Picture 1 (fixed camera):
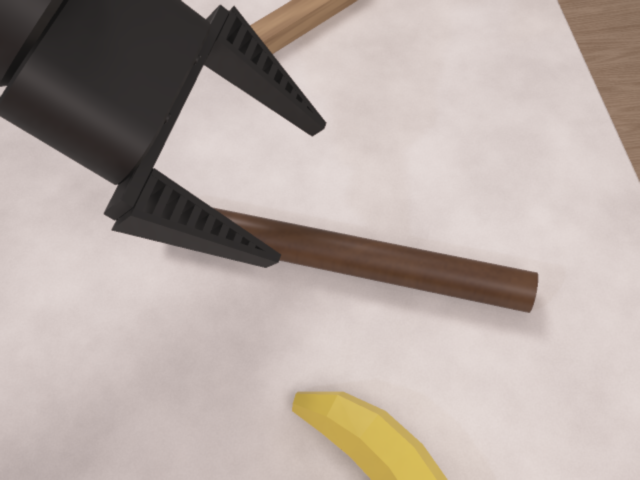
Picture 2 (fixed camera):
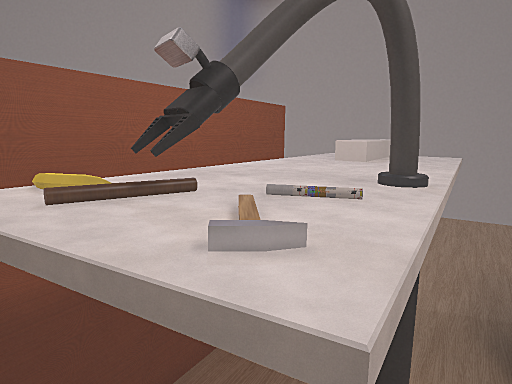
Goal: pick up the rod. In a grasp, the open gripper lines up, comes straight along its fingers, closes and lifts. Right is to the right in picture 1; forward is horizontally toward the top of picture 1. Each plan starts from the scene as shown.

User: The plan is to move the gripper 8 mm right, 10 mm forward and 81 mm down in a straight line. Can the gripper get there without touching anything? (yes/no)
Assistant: no

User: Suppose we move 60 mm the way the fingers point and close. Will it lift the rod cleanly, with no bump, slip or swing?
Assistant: No.

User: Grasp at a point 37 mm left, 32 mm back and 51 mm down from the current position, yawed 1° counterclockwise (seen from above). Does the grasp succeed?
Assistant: No.

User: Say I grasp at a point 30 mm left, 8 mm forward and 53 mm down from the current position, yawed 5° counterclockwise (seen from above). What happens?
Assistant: It's held firmly, and lifts cleanly.

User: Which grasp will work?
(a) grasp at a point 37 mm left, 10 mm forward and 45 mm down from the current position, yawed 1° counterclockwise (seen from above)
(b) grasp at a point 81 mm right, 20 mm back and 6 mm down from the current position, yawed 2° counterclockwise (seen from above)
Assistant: (a)

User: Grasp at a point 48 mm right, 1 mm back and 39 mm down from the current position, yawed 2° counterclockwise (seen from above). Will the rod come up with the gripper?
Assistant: No

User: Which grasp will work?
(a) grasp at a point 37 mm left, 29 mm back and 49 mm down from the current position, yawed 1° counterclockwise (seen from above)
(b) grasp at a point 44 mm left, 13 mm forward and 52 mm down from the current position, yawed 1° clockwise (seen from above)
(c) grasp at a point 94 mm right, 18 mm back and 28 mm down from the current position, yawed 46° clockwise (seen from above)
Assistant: (b)

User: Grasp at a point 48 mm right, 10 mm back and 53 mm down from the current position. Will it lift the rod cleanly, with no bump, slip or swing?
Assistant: Yes.

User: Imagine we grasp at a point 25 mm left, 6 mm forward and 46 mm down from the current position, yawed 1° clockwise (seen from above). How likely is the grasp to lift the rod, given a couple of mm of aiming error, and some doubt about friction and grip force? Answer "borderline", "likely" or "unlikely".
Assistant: borderline

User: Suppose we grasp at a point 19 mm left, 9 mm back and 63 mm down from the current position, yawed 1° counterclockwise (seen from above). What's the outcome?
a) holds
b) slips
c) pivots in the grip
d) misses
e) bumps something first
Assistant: e
